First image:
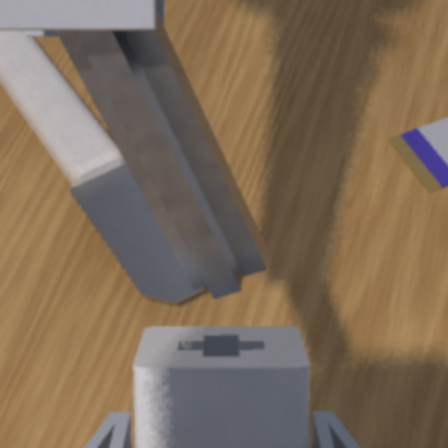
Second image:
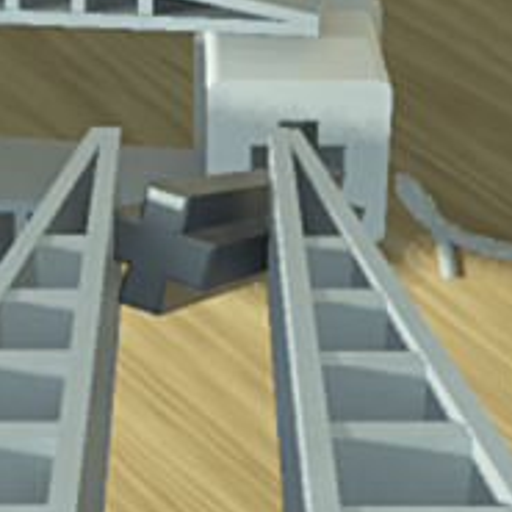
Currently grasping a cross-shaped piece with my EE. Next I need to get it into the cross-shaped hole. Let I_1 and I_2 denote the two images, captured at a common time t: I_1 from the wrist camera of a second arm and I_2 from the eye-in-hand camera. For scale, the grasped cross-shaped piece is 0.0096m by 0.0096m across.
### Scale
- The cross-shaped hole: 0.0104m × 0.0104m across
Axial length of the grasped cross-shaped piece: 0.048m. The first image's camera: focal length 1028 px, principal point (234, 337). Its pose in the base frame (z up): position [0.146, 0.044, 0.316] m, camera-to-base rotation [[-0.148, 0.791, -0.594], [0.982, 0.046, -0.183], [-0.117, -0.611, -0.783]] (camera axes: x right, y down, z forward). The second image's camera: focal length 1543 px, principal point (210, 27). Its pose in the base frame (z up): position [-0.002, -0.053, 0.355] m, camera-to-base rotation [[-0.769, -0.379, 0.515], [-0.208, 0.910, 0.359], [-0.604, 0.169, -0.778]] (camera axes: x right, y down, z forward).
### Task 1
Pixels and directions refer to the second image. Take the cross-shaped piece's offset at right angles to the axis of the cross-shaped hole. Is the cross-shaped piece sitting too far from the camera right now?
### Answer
Yes
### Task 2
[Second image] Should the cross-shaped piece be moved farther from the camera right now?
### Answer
No
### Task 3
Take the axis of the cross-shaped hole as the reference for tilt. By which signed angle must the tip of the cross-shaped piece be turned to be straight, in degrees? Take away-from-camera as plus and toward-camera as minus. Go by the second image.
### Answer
-27°
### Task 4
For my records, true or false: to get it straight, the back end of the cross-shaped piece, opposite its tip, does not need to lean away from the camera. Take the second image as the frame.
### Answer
False
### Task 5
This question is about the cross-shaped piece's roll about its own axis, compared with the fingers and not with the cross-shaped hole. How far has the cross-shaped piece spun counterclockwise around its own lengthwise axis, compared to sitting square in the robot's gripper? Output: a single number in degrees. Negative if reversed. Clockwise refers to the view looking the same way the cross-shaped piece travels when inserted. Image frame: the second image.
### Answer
-16
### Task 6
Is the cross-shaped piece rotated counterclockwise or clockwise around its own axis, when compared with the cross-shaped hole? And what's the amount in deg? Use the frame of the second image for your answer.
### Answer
12 degrees clockwise
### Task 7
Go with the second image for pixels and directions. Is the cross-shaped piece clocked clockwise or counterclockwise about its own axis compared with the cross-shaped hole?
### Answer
Clockwise
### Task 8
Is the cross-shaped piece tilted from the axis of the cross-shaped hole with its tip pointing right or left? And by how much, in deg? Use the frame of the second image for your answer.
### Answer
16 degrees right
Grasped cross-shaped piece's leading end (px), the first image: (232, 273)
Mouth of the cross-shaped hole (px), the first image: (221, 345)
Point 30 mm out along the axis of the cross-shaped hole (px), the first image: (220, 90)
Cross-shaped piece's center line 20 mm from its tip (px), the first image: (161, 132)
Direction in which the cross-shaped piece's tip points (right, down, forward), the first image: [0.39, 0.75, 0.54]
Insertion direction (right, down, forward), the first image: [0.00, 0.97, 0.24]
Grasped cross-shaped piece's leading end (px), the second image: (318, 211)
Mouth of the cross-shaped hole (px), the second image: (297, 163)
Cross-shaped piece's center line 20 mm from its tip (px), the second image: (262, 224)
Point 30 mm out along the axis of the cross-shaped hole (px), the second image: (317, 309)
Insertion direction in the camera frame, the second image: [-0.01, -0.37, 0.93]
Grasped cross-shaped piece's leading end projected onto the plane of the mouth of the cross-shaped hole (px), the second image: (313, 174)
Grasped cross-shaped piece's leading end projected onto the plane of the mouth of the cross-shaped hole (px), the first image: (232, 341)
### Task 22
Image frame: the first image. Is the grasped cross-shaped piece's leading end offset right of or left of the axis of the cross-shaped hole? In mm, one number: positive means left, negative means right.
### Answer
-1
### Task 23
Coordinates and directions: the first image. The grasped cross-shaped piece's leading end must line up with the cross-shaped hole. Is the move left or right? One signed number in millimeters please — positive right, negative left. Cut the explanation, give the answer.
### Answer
-1
